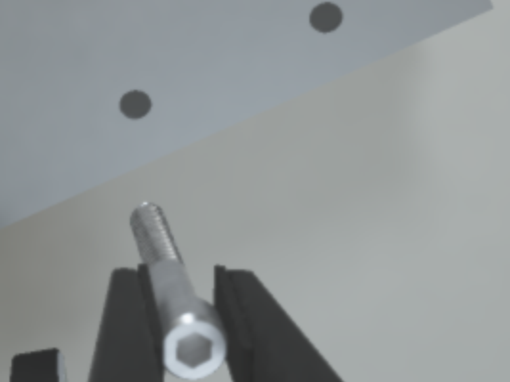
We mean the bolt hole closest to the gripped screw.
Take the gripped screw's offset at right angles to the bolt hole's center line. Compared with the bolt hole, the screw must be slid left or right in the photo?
Right
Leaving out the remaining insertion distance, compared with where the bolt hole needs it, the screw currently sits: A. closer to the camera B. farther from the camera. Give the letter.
B
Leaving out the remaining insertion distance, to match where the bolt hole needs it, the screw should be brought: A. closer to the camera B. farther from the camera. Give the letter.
A
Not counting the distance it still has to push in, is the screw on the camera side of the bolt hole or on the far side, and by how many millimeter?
On the far side, 1.0 mm.
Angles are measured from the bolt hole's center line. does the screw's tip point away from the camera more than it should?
yes
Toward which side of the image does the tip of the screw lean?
Left
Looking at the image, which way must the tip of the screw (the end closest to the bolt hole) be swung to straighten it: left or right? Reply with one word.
right
